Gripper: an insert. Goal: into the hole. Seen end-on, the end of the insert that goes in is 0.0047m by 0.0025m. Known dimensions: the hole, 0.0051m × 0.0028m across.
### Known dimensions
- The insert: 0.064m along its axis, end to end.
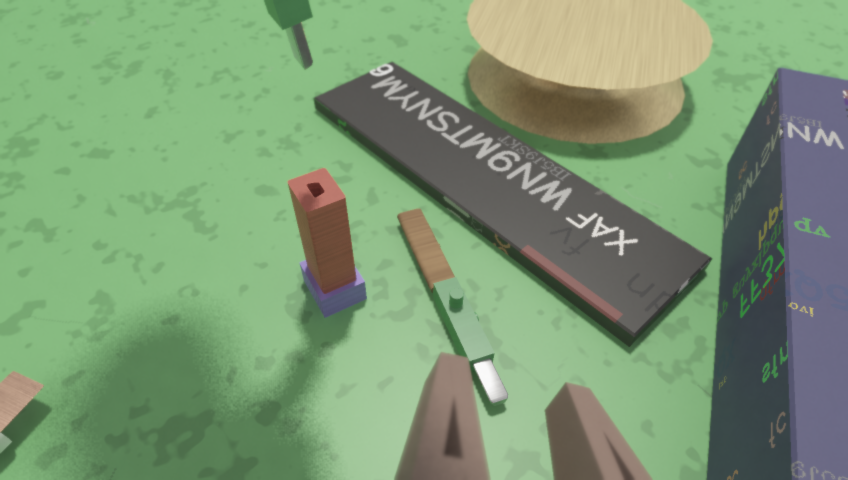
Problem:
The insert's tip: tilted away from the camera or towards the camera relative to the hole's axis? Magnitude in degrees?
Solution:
away, 7°
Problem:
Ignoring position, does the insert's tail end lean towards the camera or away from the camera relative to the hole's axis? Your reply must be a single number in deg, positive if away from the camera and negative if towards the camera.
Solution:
-7
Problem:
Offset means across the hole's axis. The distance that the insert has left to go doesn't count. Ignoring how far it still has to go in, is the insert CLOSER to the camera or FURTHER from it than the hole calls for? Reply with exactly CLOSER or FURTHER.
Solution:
FURTHER
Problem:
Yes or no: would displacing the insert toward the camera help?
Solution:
Yes
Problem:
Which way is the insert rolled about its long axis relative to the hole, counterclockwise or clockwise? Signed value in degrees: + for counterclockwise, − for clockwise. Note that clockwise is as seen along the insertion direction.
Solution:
2
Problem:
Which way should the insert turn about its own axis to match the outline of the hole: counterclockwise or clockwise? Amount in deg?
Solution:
clockwise, 2°
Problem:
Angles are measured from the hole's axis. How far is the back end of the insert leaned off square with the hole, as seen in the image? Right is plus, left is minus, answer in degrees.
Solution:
-6°
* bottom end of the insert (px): [305, 63]
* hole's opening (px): [316, 189]
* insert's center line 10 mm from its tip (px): [291, 18]
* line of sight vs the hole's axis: 48°
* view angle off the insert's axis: 53°
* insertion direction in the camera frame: [0.00, 0.67, 0.74]
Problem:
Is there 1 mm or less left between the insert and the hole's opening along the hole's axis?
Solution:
no
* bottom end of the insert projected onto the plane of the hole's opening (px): [322, 168]
